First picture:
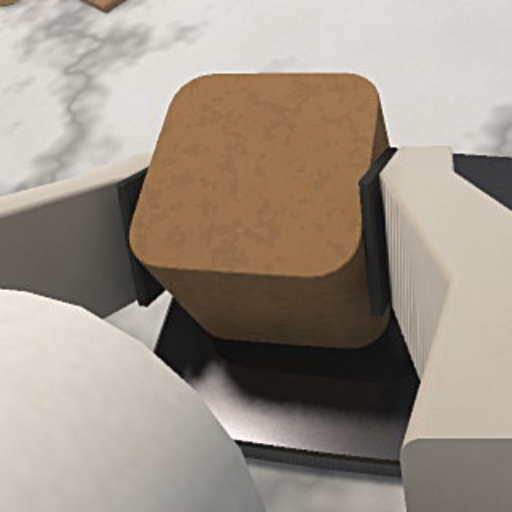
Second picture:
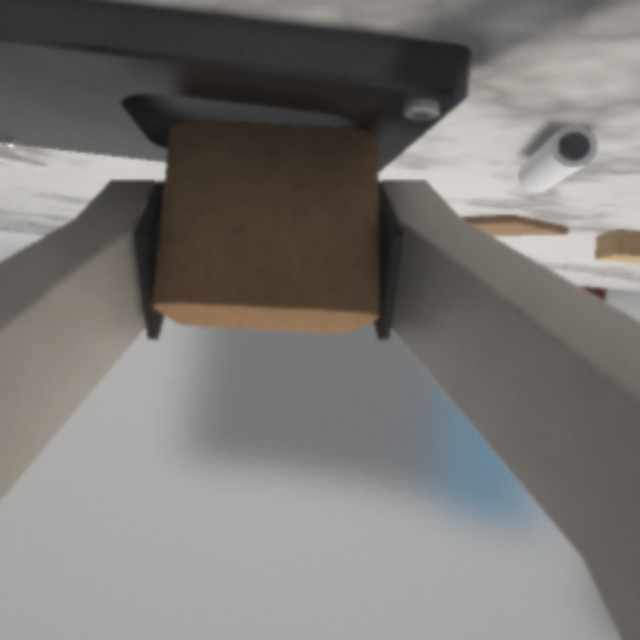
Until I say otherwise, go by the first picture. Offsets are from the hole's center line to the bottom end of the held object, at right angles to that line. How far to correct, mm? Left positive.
-5 mm
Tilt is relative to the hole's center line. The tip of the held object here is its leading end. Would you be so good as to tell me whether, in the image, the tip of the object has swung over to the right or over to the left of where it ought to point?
It has swung 7° over to the right.
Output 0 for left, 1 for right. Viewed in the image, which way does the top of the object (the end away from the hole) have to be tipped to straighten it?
1
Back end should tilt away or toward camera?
away
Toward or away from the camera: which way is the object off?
Away from the camera
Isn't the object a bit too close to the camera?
No
